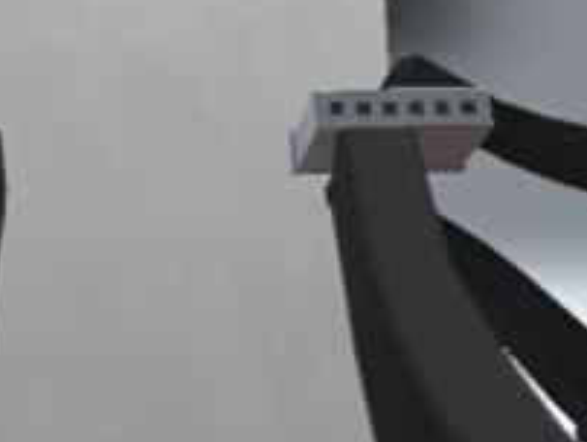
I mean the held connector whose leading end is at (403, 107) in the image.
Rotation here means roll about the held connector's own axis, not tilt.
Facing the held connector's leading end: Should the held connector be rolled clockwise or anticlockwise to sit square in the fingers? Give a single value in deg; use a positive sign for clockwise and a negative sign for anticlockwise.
+32

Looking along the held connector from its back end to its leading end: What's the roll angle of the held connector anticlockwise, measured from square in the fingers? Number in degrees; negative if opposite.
-32

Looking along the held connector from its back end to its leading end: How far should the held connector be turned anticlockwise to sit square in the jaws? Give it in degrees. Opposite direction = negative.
+32

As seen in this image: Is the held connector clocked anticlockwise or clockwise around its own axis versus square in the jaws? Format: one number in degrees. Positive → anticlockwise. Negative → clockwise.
+32
